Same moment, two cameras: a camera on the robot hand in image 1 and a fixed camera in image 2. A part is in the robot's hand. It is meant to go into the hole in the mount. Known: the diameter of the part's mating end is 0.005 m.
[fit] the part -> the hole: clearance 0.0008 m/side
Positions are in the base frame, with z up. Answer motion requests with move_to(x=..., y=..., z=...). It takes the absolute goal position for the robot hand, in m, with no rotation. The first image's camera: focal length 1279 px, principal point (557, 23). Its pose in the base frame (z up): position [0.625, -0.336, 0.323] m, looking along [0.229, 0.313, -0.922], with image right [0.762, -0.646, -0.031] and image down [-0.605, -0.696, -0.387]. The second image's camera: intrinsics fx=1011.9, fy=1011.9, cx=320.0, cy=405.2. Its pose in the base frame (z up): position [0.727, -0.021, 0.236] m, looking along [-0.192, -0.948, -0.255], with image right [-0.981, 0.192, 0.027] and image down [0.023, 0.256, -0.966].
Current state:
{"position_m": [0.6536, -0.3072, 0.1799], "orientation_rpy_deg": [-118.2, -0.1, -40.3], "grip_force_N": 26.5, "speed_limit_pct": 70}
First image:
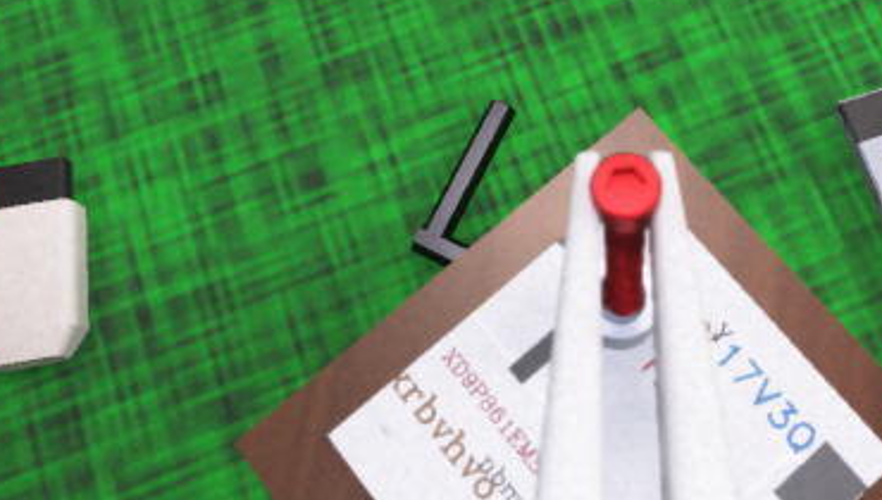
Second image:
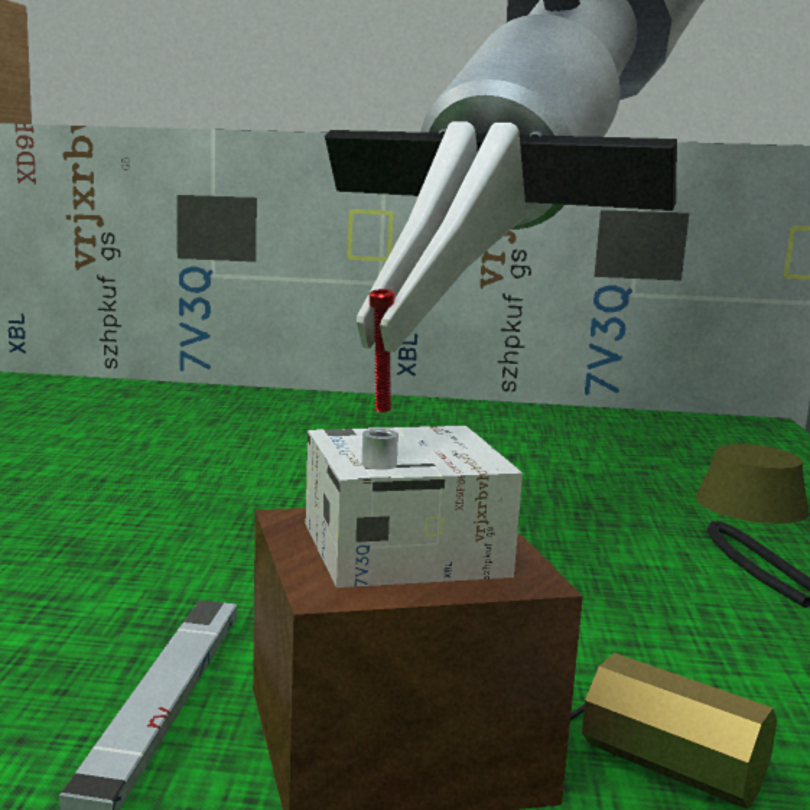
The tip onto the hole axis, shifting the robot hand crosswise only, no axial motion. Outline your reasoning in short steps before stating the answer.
Now at [0.6536, -0.3072, 0.1799]
Move by [0.0010, 0.0015, 0.0000]
x: 0.6536 + 0.0010 = 0.6546
y: -0.3072 + 0.0015 = -0.3057
z: 0.1799 + 0.0000 = 0.1799
=> move_to(x=0.6546, y=-0.3057, z=0.1799)

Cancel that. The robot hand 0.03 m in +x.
move_to(x=0.6836, y=-0.3072, z=0.1799)
